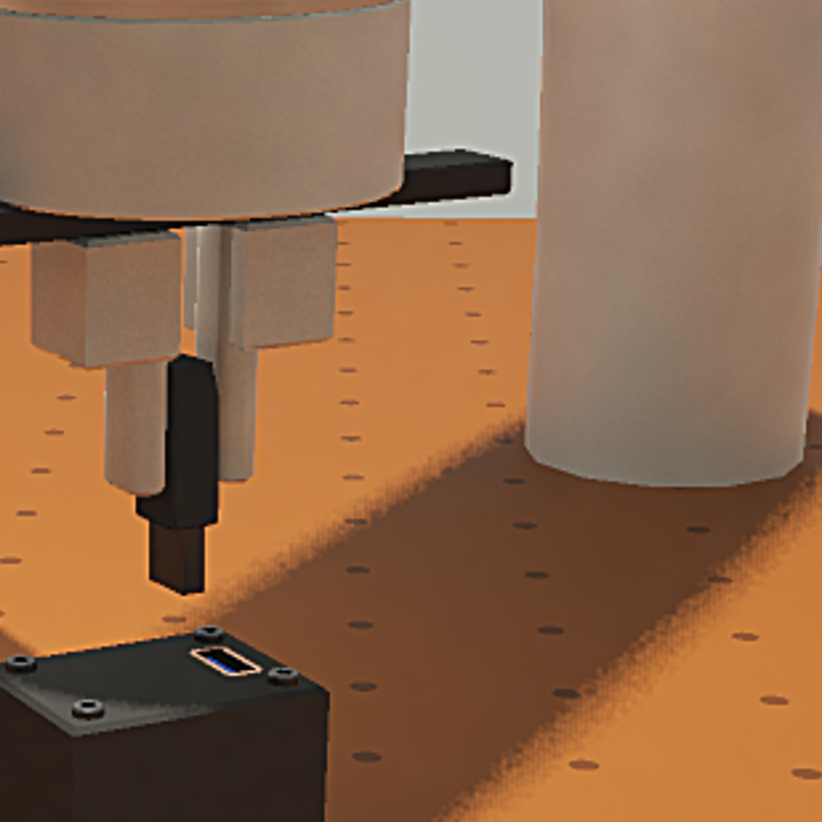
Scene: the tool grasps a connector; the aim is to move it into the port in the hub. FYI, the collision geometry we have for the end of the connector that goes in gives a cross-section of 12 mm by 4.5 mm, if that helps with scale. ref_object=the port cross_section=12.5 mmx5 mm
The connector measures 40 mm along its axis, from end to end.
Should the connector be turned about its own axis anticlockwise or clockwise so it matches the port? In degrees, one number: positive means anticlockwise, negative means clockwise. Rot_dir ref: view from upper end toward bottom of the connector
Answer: 0
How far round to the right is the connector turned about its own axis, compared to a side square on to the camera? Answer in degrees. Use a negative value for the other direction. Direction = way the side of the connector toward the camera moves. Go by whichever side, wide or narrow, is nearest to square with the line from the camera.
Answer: 29
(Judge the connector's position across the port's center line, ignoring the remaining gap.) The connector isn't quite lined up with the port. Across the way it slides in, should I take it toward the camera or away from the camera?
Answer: toward
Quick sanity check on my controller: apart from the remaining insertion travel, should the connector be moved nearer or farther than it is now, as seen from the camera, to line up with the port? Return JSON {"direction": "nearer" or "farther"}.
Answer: {"direction": "nearer"}
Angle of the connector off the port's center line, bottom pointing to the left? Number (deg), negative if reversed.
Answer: -1
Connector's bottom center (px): (176, 586)
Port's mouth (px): (225, 661)
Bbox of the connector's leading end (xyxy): [148, 576, 205, 596]
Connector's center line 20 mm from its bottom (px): (176, 474)
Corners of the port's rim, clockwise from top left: (194, 652), (219, 648), (257, 669), (231, 674)
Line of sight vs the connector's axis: 74°
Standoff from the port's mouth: 8.6 mm
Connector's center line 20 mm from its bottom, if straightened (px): (179, 475)
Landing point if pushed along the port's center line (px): (175, 633)
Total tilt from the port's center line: 2°
